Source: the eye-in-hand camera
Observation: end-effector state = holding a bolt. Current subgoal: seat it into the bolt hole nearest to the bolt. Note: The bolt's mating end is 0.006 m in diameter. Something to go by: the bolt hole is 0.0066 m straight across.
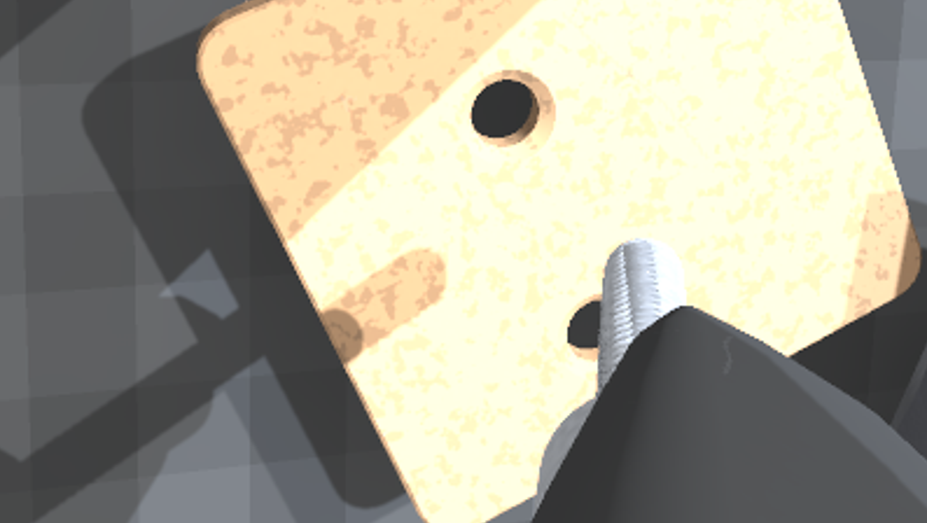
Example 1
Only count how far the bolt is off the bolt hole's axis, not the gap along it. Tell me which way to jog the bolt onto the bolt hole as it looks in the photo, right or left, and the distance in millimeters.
Left, 2.6 millimeters

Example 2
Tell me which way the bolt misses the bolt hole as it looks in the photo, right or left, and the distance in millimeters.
Right, 2.6 millimeters

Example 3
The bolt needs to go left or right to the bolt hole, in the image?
Left

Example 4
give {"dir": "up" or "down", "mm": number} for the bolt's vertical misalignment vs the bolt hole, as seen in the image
{"dir": "down", "mm": 2.8}

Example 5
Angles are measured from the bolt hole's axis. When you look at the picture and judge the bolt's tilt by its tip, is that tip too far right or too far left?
The tip is too far right.
